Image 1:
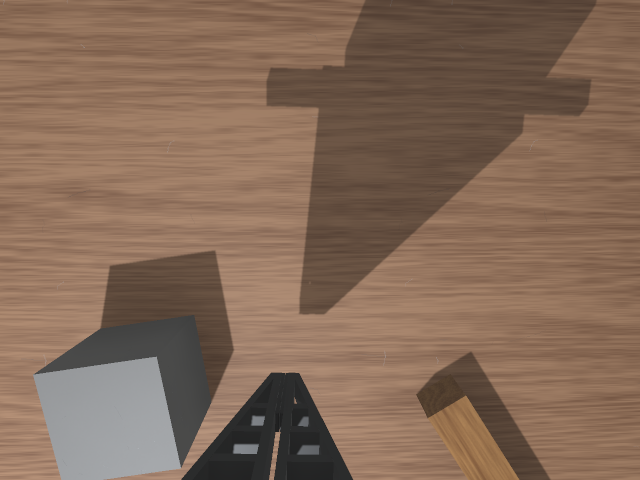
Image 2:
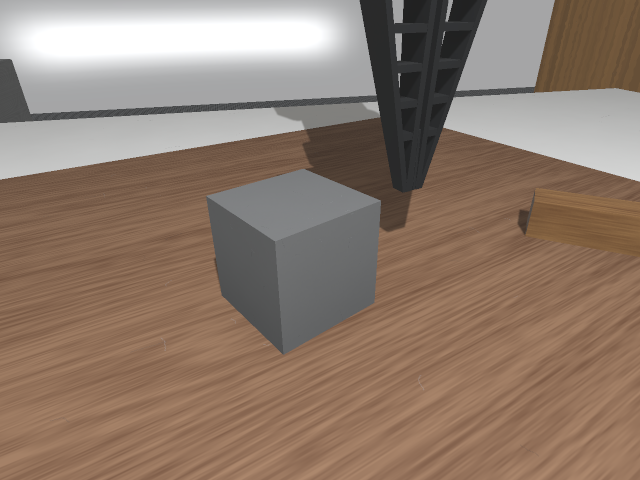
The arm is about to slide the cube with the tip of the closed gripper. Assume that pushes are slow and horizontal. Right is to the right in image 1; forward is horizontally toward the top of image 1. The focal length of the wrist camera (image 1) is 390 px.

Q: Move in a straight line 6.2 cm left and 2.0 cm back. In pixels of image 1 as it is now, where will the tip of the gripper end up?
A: [147, 423]

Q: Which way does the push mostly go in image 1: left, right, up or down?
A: left

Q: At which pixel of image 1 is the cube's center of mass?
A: [136, 390]

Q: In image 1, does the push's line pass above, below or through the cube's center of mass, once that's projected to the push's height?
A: Below it

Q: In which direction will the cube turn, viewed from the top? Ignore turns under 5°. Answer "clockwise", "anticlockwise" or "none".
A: clockwise
